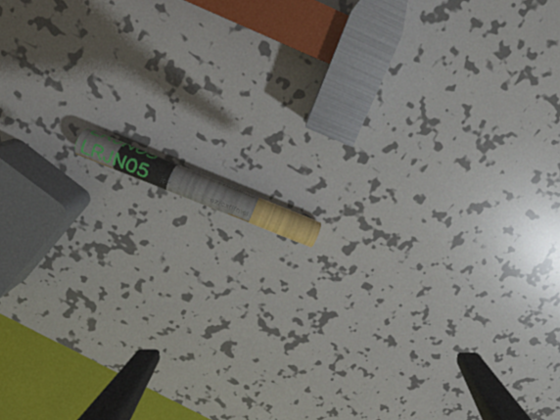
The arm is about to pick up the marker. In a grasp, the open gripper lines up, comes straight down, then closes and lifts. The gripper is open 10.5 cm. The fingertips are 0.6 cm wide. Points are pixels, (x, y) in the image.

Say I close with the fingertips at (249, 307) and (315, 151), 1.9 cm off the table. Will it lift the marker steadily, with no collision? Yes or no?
No
